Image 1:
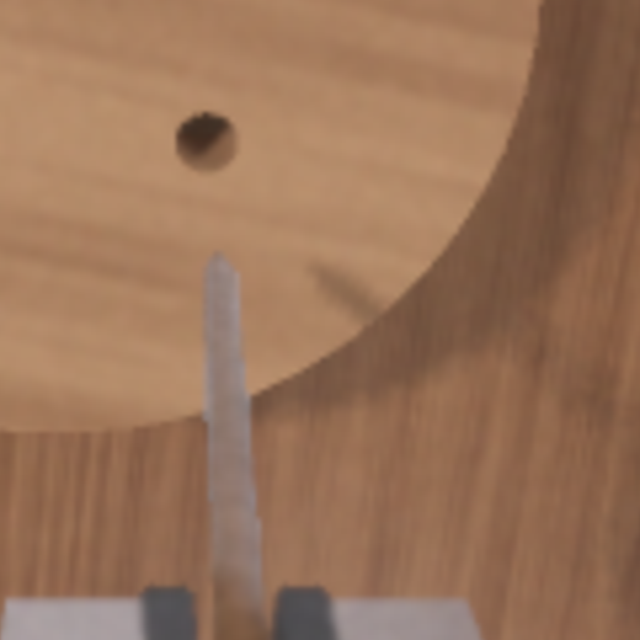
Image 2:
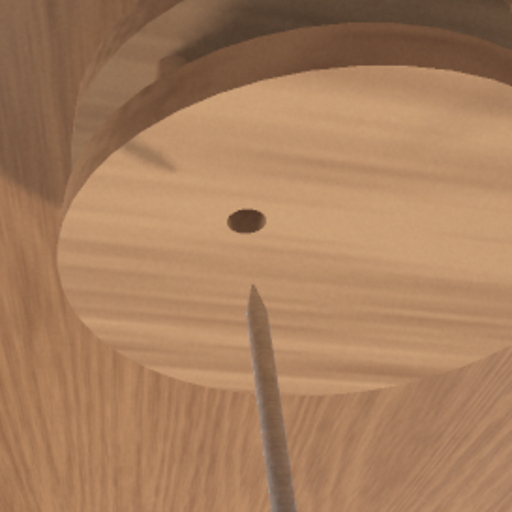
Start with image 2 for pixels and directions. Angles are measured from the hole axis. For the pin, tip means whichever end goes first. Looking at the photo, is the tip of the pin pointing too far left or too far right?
It's pointing too far left.
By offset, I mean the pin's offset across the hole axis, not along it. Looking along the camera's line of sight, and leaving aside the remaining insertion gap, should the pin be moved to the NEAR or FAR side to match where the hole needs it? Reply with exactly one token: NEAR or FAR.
FAR
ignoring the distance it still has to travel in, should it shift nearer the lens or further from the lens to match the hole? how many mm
further from the lens, 3.1 mm
